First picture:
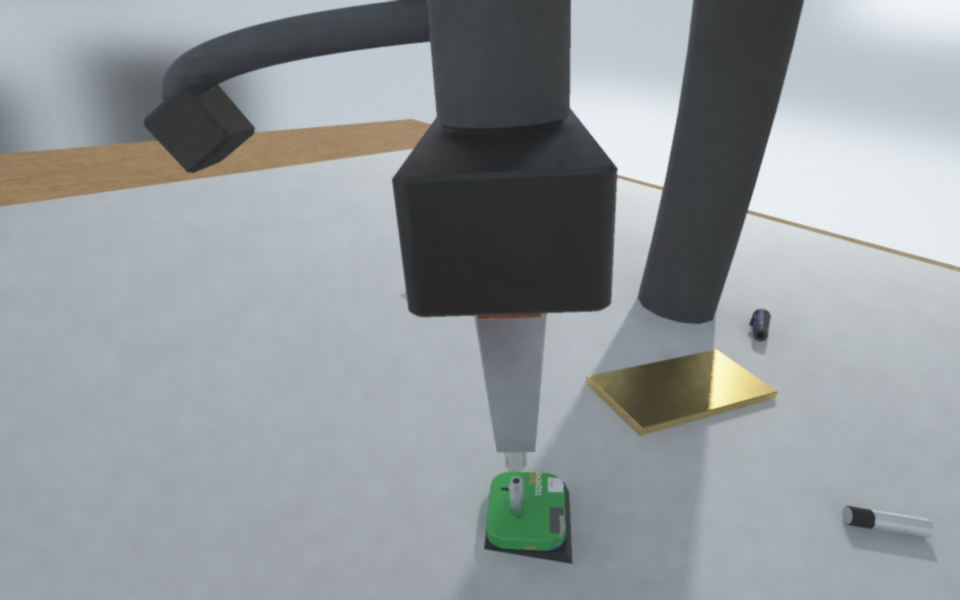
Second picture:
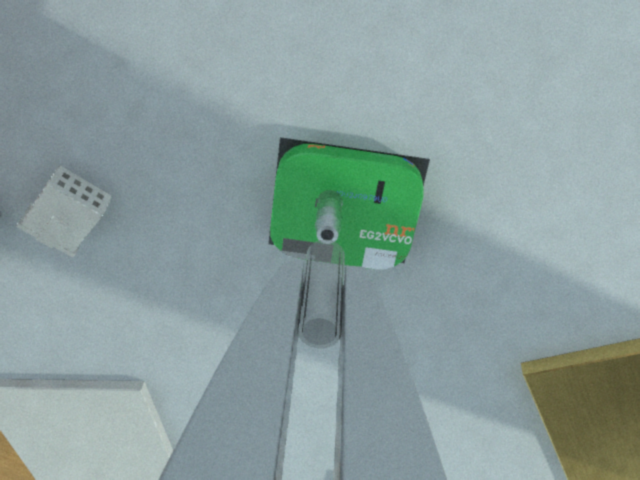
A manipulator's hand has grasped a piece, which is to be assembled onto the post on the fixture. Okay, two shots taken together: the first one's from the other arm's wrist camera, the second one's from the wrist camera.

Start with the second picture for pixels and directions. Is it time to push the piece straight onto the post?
Yes. It's lined up and straight, so push it straight on.

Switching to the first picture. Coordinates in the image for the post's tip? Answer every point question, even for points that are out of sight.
(516, 480)

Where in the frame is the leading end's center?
(515, 464)

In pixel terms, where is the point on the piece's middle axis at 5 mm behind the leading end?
(515, 456)

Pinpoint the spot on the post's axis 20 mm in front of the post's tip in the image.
(515, 449)

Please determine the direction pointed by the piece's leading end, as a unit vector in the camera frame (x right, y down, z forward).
[0.06, 0.90, 0.43]

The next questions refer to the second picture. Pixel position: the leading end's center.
(325, 254)

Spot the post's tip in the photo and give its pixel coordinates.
(327, 235)

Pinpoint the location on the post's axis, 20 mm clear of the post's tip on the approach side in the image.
(324, 275)

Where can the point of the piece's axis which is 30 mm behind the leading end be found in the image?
(320, 324)

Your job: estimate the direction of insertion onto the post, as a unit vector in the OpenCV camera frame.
[0.05, -0.54, 0.84]

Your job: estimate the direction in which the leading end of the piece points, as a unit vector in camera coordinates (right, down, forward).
[0.05, -0.54, 0.84]

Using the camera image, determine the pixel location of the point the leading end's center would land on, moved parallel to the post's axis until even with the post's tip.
(327, 235)

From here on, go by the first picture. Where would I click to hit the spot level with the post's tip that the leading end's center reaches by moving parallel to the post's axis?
(516, 480)
